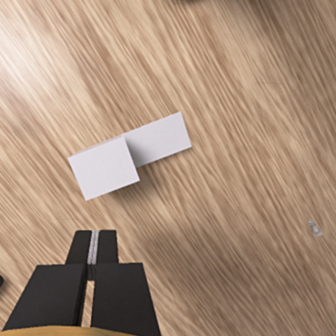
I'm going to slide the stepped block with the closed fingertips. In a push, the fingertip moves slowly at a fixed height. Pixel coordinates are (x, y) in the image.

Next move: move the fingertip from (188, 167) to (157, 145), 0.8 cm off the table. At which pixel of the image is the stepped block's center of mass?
(115, 158)

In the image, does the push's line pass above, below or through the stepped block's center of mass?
Above it

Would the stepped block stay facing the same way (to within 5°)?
No
